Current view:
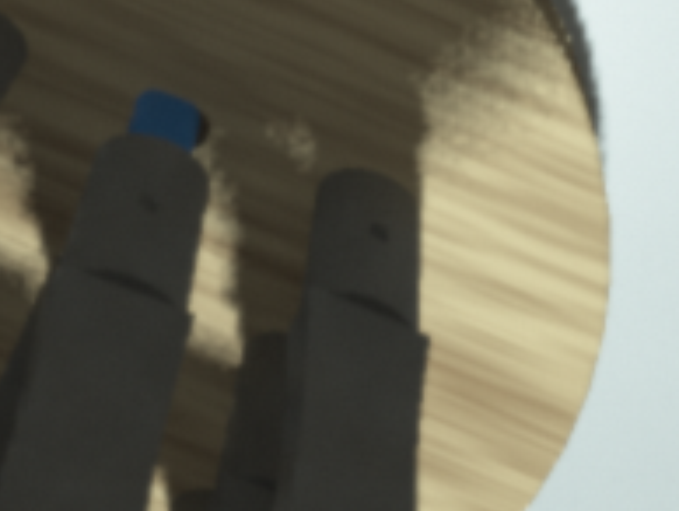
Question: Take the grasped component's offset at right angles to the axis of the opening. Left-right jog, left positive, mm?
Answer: -0.8 mm

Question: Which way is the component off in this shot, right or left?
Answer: It's off to the left.

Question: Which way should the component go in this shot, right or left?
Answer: It should go right.

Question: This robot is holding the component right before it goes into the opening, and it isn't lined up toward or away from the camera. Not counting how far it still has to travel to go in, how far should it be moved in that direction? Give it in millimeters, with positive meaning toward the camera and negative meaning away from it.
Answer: -0.9 mm

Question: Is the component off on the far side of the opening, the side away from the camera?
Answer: No

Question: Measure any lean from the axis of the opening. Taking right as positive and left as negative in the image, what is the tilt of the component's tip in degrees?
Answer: -2°

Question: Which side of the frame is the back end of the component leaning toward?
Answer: Right
